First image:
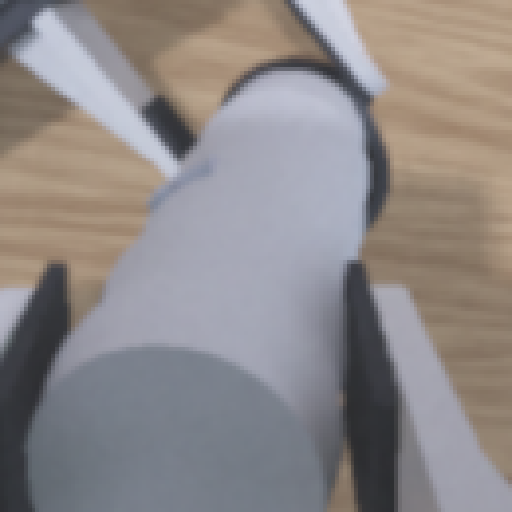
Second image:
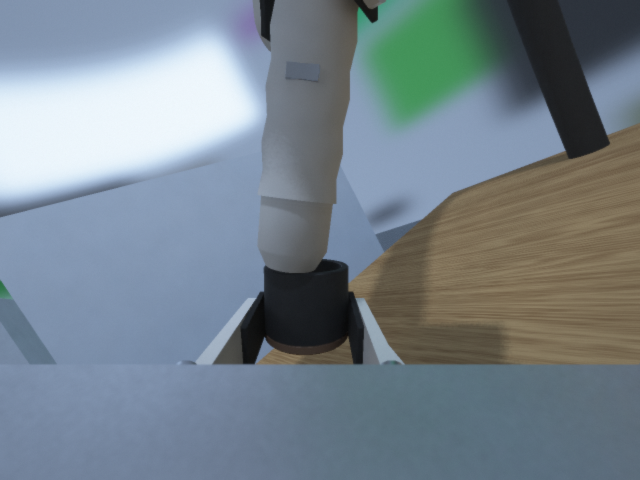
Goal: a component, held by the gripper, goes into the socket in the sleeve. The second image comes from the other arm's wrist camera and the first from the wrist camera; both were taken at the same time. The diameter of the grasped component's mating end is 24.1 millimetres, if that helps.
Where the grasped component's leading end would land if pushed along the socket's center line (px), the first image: [294, 127]
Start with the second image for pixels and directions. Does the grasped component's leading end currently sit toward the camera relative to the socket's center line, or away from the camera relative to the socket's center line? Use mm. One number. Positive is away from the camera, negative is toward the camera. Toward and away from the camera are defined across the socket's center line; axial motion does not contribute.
-7.3
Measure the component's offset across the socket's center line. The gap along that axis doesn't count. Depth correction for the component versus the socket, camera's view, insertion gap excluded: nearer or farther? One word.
farther
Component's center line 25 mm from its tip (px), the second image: [298, 193]
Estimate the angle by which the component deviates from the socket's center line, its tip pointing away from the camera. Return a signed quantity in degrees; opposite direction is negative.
+5
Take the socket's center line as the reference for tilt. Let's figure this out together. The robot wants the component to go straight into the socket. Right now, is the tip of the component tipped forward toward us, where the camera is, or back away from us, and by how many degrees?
Back away from us, 5 degrees.
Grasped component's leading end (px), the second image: [290, 265]
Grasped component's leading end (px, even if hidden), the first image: [295, 129]
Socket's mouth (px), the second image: [306, 265]
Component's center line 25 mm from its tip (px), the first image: [278, 178]
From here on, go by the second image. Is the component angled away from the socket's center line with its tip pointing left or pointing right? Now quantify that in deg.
6° left
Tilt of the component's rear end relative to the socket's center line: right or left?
Right
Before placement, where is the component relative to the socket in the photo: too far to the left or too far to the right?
It's too far to the left.
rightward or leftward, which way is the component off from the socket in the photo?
leftward
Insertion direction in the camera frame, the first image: [0.02, -0.23, 0.97]
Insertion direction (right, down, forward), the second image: [0.00, 1.00, 0.09]
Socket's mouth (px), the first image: [299, 177]
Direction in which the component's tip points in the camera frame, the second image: [-0.12, 0.98, 0.17]
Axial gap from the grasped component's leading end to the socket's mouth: 1.4 mm
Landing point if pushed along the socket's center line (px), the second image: [290, 269]
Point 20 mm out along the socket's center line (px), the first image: [304, 220]
